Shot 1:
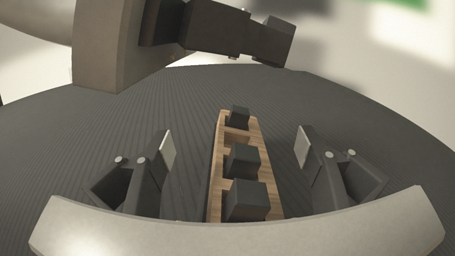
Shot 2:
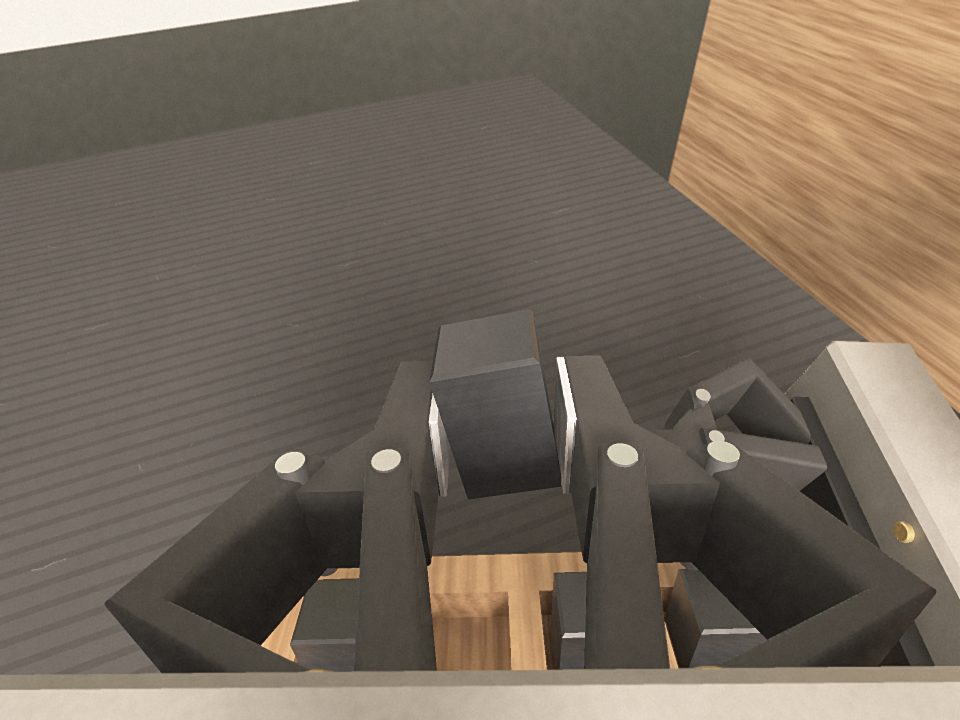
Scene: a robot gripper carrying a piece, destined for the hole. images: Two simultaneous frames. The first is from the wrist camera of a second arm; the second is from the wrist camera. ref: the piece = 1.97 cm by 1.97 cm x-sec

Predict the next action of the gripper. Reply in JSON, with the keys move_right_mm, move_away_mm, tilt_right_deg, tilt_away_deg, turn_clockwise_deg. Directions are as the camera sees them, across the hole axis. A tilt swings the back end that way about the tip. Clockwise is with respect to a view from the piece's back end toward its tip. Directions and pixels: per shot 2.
{"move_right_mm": -15.6, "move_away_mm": 2.4, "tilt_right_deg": 9, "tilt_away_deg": -3, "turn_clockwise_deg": -1}
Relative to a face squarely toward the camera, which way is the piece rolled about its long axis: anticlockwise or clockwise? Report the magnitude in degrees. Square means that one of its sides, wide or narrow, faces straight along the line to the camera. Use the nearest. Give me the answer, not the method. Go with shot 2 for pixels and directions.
7.8° clockwise
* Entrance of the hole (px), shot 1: x=238, y=141
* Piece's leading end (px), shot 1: x=266, y=63
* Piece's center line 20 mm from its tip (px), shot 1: x=274, y=37
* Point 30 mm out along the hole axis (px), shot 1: x=247, y=113
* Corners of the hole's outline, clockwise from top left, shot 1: x=224, y=130, x=250, y=136, x=253, y=153, x=223, y=146
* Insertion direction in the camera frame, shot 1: [-0.24, 0.85, 0.47]
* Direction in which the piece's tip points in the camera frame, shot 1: [-0.28, 0.90, 0.32]
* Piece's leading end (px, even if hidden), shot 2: x=513, y=462
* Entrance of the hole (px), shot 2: x=465, y=634
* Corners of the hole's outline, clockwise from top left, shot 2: x=424, y=593, x=508, y=591, x=512, y=681, x=416, y=684
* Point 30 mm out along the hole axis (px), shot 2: x=458, y=578
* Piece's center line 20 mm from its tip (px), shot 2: x=496, y=390
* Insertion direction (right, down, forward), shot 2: [0.05, 0.82, 0.57]
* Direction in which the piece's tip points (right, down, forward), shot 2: [0.21, 0.82, 0.52]
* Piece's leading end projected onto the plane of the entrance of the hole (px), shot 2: x=516, y=638
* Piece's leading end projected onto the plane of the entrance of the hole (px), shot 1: x=237, y=151
